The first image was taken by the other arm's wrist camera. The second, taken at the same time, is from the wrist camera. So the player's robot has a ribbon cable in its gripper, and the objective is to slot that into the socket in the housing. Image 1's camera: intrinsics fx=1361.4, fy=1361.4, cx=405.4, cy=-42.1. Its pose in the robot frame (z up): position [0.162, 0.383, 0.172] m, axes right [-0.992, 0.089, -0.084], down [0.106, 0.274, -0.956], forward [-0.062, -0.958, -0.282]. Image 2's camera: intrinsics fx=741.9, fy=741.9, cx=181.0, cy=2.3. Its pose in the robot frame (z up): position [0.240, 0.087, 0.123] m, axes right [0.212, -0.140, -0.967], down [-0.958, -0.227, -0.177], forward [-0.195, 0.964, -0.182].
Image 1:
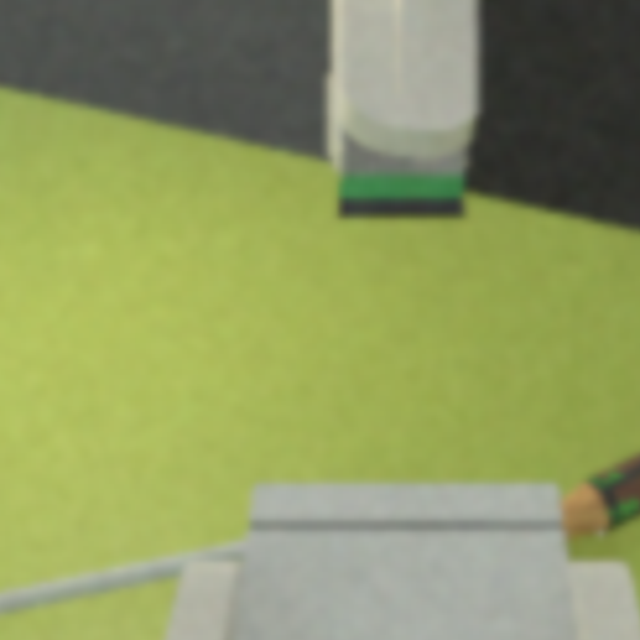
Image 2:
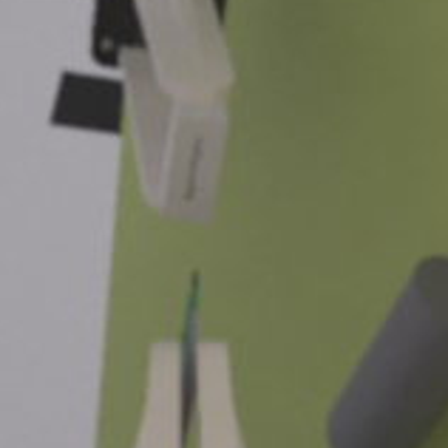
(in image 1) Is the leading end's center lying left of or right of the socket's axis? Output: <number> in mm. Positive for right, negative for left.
-0.7
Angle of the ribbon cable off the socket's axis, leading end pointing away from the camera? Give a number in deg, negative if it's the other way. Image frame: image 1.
0.0
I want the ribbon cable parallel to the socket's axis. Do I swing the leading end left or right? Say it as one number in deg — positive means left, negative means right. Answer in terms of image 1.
0.0
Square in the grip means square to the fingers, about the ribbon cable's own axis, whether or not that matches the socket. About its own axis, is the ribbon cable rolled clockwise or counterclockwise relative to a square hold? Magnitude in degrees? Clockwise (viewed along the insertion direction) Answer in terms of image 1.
Clockwise, 9.0°
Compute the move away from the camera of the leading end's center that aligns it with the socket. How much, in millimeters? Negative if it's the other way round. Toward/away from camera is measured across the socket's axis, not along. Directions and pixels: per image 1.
1.8
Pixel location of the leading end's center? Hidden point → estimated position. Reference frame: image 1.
(401, 216)
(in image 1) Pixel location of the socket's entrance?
(405, 532)
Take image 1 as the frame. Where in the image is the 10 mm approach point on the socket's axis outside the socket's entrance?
(405, 461)
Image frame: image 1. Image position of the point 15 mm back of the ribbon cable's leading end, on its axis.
(401, 159)
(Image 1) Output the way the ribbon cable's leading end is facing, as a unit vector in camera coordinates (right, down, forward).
[0.00, 0.40, -0.92]
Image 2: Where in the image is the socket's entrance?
(193, 171)
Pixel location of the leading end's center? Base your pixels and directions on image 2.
(188, 309)
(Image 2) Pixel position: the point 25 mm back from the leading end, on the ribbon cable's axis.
(189, 416)
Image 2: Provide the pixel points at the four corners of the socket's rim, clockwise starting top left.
(195, 138), (202, 139), (192, 202), (184, 201)
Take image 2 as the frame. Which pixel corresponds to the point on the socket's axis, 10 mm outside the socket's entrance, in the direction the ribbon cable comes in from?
(194, 191)
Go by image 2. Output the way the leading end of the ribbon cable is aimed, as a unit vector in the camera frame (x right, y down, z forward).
[0.00, -0.30, 0.96]
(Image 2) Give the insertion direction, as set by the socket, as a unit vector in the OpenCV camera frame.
[0.00, -0.30, 0.96]
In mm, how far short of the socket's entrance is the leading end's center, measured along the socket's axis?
54.0 mm
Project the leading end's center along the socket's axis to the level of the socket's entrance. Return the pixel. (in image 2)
(187, 168)
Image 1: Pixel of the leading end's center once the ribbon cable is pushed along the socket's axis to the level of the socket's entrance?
(399, 519)
